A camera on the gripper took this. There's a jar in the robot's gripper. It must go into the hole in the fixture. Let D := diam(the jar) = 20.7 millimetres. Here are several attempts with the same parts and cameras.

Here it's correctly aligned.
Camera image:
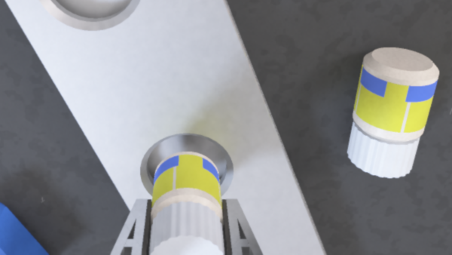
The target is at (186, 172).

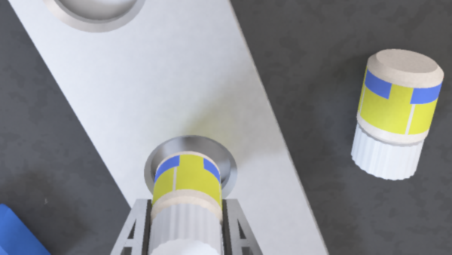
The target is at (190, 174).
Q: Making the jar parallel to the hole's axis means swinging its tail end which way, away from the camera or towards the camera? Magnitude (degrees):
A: towards, 2°

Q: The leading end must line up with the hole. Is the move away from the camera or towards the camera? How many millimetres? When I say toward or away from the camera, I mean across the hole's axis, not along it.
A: away, 1.0 mm

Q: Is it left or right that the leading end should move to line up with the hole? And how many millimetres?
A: right, 0.8 mm

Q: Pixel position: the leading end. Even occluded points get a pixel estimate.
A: (188, 173)

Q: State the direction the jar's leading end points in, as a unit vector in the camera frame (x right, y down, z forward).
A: [0.02, -0.44, 0.90]

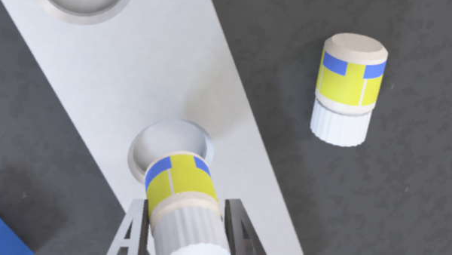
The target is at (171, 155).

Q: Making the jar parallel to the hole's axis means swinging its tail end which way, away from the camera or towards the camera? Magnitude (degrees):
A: towards, 5°

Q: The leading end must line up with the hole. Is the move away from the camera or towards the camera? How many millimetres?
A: away, 3.3 mm

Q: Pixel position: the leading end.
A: (175, 171)

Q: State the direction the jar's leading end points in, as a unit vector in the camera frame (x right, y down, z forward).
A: [-0.16, -0.48, 0.86]

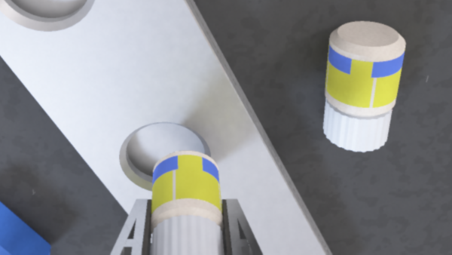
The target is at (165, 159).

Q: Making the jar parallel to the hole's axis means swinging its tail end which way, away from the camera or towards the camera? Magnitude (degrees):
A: towards, 9°

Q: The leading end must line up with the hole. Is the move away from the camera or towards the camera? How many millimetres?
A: away, 1.6 mm

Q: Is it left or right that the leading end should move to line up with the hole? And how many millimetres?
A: left, 6.8 mm

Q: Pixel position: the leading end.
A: (185, 167)

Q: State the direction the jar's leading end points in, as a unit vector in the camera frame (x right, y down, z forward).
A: [-0.02, -0.61, 0.79]

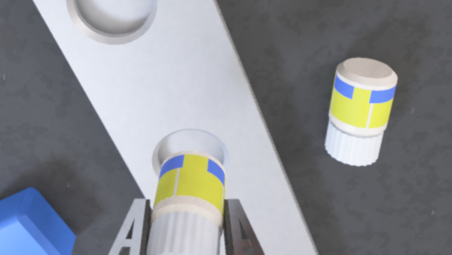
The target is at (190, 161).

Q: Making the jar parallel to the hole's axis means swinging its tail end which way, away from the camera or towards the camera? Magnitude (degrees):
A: towards, 10°

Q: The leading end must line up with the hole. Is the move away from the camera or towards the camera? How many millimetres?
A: away, 18.2 mm

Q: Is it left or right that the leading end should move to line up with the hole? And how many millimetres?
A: left, 1.0 mm

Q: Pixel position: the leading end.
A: (193, 168)

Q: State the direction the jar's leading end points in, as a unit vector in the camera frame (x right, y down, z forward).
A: [0.11, -0.56, 0.82]

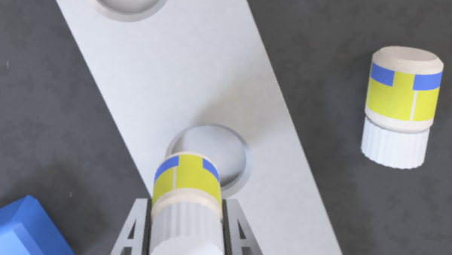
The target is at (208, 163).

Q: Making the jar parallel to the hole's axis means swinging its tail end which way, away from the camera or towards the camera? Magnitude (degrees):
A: towards, 8°

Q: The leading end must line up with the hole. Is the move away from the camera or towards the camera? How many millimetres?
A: away, 1.6 mm

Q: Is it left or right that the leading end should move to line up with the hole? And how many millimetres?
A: right, 7.1 mm

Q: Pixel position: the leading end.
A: (186, 174)

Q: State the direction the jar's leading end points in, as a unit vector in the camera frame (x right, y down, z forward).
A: [0.00, -0.41, 0.91]

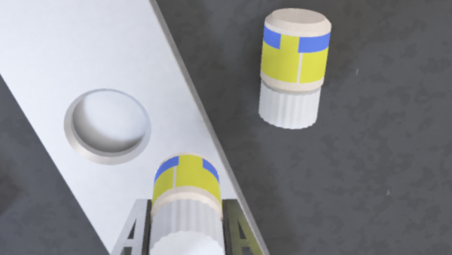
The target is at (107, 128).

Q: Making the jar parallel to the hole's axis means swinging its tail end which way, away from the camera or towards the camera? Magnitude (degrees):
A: 0°

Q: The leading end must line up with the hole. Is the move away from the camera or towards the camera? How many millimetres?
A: towards, 4.7 mm

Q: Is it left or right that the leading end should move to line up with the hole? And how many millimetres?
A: left, 28.6 mm

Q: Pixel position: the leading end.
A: (186, 175)

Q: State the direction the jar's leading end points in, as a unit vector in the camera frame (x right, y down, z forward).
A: [0.00, -0.36, 0.93]
